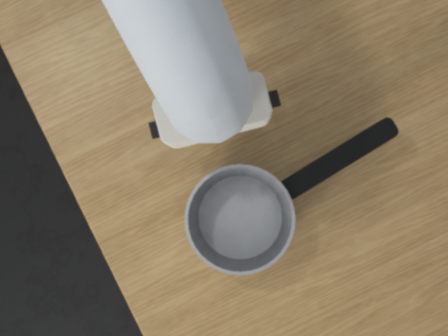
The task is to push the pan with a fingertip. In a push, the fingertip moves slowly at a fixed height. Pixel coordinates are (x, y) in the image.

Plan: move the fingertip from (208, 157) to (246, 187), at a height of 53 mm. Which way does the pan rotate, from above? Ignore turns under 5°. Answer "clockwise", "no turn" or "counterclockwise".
clockwise
